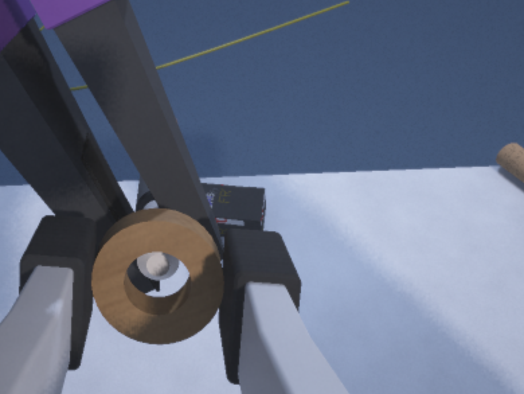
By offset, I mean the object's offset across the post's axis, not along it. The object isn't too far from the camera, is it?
No, it isn't.

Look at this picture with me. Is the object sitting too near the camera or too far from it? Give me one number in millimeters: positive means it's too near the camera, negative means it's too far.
+2.5 mm
